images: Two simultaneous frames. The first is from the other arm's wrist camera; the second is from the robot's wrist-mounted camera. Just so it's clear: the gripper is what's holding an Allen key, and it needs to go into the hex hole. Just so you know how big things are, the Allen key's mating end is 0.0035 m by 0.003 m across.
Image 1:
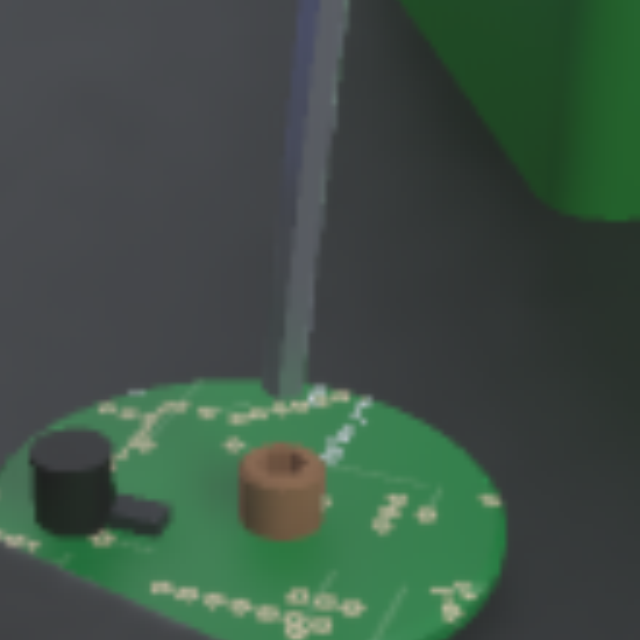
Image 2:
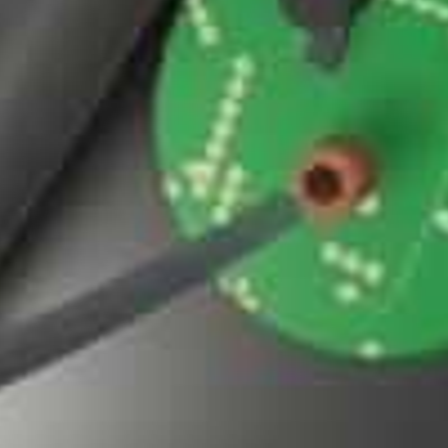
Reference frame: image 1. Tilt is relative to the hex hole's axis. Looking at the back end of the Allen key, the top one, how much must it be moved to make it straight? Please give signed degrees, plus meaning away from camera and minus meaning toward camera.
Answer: +9°

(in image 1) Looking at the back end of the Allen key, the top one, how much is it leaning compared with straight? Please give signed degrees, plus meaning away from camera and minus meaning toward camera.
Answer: -9°

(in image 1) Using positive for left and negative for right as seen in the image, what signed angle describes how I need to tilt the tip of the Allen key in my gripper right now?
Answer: -4°
